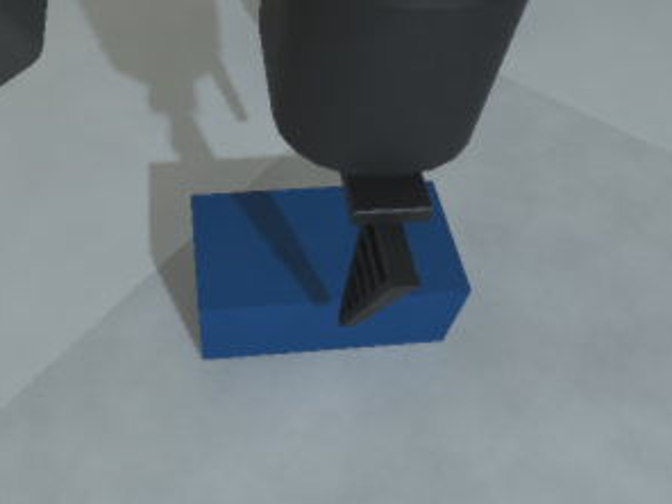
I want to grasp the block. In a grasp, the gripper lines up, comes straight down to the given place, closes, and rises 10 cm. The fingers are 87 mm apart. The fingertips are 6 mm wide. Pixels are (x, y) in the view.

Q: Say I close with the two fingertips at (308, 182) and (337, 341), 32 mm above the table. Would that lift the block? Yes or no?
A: Yes
